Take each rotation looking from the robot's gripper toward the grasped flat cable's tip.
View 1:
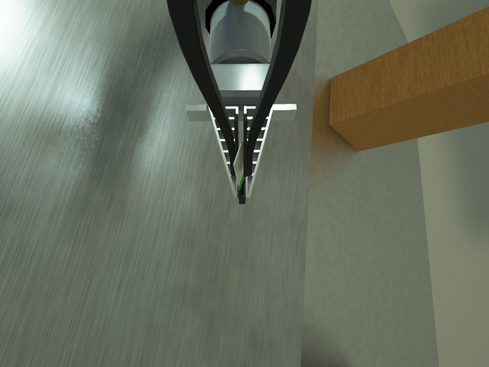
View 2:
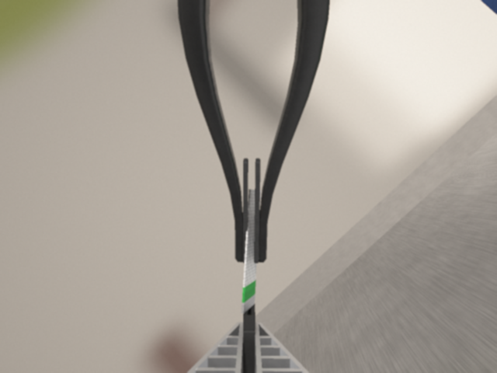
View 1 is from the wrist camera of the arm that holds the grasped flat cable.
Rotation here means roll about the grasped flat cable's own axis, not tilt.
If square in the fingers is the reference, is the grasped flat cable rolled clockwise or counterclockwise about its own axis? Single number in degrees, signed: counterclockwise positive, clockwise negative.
-19
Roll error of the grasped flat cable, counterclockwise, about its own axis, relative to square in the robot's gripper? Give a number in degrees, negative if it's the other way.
-19
